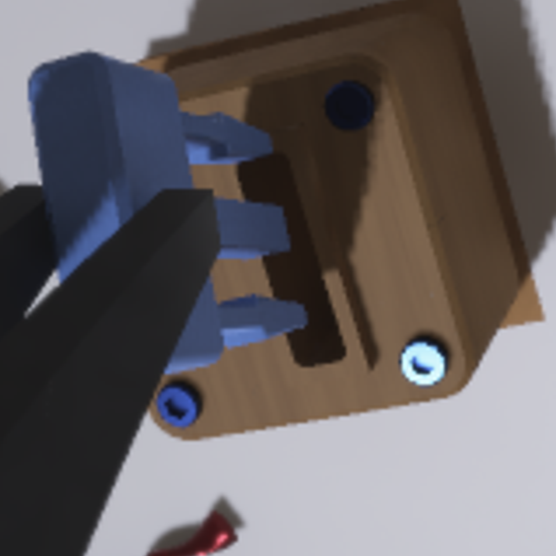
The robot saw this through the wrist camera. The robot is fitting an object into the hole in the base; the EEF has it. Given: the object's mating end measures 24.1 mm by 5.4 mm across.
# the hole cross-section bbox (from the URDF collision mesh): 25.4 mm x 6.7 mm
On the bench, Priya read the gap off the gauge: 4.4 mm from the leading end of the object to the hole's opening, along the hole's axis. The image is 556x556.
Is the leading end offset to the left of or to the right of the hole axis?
left

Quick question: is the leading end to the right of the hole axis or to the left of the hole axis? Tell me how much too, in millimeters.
left, 1 mm

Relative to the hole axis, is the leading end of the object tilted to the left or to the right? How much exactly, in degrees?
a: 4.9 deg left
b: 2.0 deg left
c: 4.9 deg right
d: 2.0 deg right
d

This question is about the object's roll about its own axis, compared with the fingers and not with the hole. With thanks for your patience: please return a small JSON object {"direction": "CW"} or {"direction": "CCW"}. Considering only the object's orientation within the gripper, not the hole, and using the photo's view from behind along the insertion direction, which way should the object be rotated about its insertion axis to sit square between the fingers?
{"direction": "CW"}

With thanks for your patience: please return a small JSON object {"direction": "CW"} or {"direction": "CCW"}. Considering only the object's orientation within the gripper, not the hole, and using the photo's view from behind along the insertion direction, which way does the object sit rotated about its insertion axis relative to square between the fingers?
{"direction": "CCW"}

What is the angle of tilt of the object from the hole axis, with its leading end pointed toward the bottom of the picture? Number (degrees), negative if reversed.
18.8

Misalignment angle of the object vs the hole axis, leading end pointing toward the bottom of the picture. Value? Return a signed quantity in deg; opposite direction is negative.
18.8

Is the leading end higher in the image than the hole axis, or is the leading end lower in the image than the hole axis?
higher

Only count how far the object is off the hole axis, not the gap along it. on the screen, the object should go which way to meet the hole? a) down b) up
a

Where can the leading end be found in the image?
(265, 233)

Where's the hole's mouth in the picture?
(290, 261)

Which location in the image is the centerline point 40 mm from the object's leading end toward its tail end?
(102, 216)

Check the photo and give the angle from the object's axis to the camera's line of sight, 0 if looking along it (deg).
21.5 deg

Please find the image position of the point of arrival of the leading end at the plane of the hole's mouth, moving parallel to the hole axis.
(278, 222)
